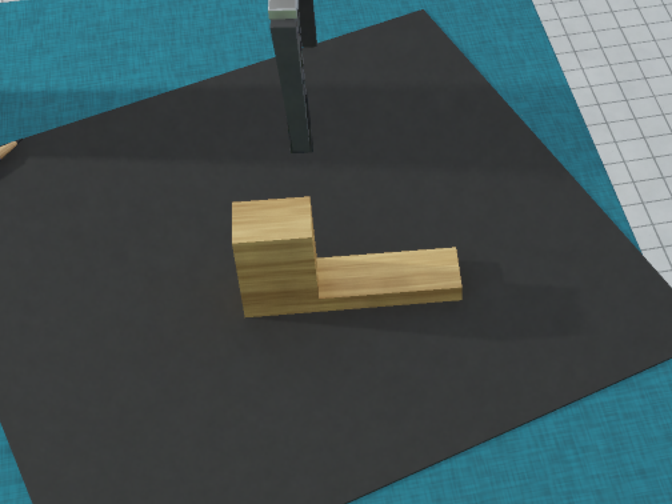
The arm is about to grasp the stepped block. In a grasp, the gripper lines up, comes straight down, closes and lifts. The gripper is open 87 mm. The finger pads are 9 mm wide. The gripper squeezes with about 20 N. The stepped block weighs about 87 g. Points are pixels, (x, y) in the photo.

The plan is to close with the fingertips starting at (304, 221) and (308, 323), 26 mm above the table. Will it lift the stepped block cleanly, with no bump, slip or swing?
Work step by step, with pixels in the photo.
Way in: clear.
The fingers overlap it by 40 mm from their tips.
Width at the pads: 35 mm
Once gripped, the pads press on it head-on.
Weight: about 87 g
Center of mass: (306, 263), 1 mm horizontally from the middle of where it's gripped
The pads can hold that.
Answer: Yes
